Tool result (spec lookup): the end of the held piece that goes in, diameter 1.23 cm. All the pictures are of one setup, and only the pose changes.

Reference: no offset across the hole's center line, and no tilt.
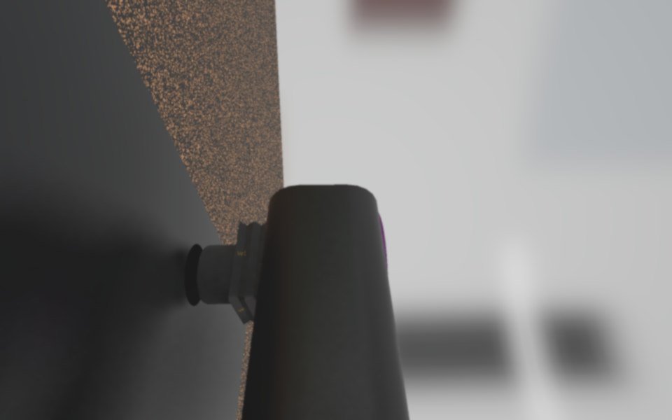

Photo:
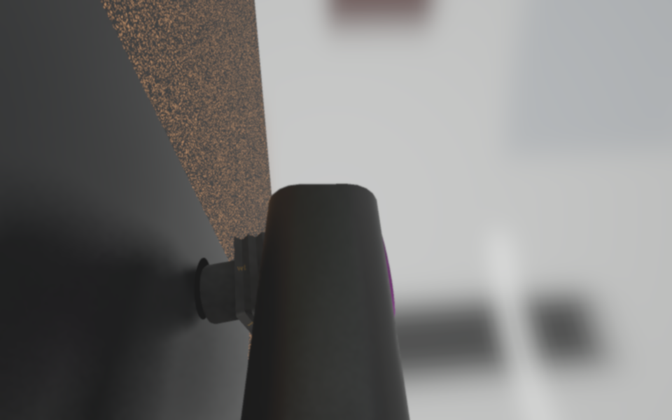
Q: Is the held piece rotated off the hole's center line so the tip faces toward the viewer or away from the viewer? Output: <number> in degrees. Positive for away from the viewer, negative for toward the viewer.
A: +1.8

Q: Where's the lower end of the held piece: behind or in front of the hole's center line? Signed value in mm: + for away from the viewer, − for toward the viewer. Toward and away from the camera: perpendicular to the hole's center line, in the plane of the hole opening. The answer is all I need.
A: -0.8
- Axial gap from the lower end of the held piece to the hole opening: 1.4 mm

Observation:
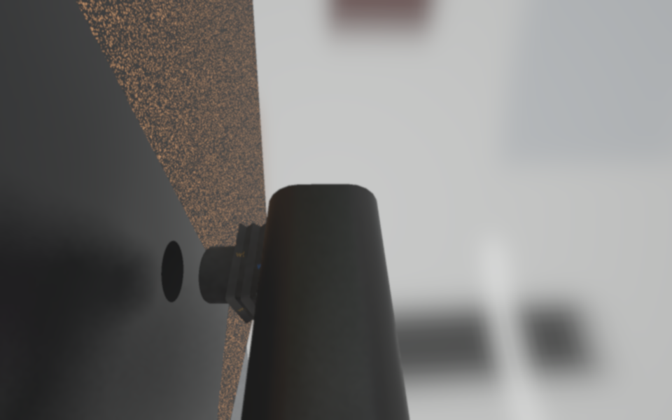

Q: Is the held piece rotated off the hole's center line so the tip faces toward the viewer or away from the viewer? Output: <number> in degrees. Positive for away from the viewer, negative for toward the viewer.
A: +7.9

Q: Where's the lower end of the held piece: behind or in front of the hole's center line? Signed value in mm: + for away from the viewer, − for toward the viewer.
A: +1.6
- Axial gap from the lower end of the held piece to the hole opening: 7.2 mm

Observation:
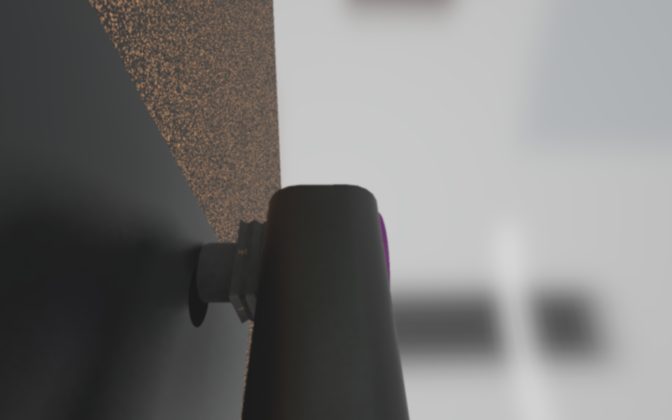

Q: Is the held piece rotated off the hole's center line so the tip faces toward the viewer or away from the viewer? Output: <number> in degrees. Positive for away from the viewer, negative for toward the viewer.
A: -1.1

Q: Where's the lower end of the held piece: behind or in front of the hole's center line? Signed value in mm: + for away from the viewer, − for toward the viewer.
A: +2.0
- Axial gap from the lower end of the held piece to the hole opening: 0.3 mm

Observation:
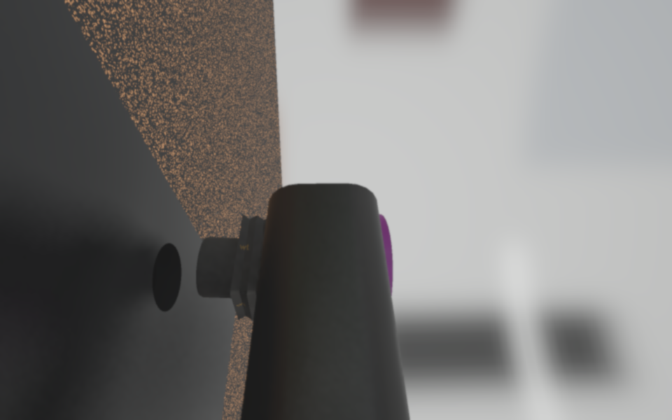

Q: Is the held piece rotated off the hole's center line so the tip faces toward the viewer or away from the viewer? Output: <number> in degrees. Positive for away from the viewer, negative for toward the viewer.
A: -4.9

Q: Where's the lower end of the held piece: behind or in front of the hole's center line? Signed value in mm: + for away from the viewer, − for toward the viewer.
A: +4.5
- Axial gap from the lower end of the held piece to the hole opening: 5.2 mm

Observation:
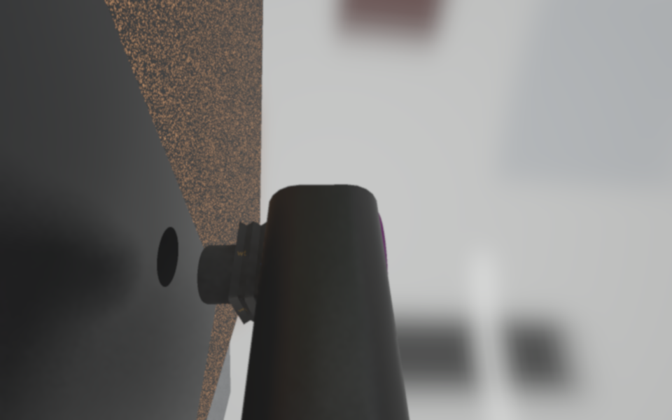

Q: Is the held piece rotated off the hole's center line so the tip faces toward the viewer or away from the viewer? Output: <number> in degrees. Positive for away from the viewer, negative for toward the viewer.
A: +4.3

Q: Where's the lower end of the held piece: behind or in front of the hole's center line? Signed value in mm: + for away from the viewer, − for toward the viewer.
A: -2.2
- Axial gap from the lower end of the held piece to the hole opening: 8.8 mm

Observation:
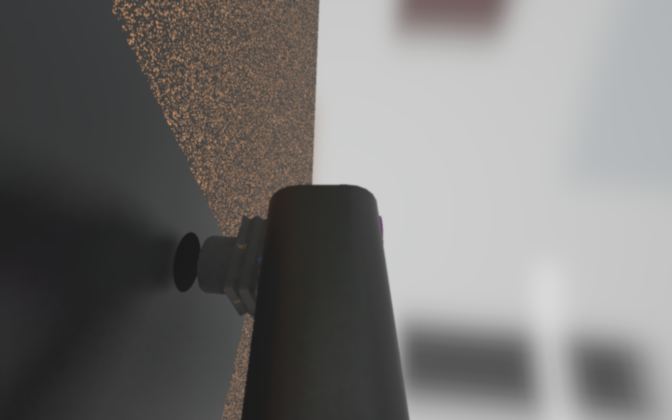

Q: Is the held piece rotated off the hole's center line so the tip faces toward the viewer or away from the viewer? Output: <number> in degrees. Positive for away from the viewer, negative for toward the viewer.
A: -0.4

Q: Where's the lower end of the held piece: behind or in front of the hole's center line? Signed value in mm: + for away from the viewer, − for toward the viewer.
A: 0.0
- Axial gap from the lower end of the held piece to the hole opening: 4.5 mm

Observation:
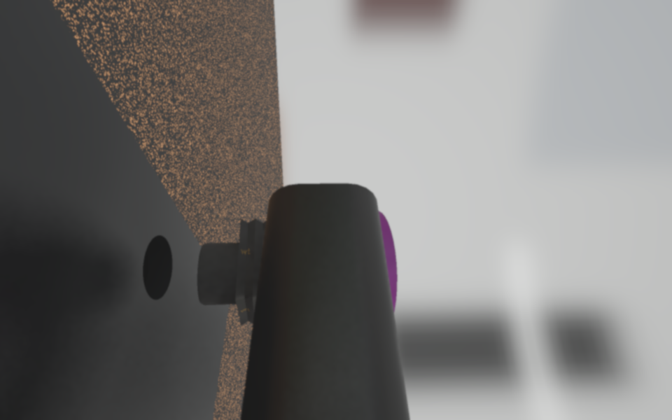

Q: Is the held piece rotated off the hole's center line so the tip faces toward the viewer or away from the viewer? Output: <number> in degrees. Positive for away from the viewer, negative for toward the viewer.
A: -8.6

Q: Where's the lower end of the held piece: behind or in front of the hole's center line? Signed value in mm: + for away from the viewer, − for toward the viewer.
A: -0.8
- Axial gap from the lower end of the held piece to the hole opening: 9.1 mm
